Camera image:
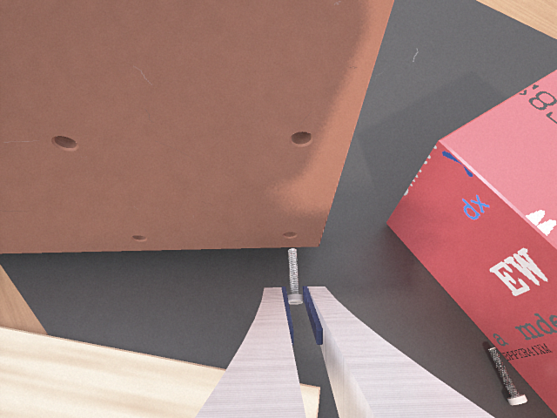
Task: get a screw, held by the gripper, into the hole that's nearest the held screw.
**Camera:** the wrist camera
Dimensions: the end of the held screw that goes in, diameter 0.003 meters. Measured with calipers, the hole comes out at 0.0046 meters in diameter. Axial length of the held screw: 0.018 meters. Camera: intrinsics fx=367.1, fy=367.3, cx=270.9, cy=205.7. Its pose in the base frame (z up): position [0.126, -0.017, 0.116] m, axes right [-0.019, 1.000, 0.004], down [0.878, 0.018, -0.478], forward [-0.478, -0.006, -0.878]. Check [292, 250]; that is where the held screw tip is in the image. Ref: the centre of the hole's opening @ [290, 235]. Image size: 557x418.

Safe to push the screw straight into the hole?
Yes. It's lined up and straight, so guide it straight in.
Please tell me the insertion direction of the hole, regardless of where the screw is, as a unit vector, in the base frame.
[-1.00, -0.04, 0.00]
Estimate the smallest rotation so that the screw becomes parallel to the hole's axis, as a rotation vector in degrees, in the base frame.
[0, 0, 0]
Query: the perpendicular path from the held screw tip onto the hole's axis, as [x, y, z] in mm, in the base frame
[0.0, -0.6, 0.4]
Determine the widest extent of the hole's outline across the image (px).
13 px
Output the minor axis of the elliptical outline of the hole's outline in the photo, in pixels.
5 px
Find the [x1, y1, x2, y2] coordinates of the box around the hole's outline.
[283, 232, 296, 237]
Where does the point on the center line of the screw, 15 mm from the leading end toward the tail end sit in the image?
[294, 292]
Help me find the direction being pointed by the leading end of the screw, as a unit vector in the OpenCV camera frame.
[-0.02, -0.88, 0.48]
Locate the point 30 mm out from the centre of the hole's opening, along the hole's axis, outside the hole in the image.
[294, 321]
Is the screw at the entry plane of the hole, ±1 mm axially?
No
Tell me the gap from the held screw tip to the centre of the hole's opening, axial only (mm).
5 mm
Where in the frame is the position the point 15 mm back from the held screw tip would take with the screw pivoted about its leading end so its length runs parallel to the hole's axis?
[294, 292]
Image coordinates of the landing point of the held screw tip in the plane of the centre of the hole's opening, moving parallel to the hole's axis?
[291, 235]
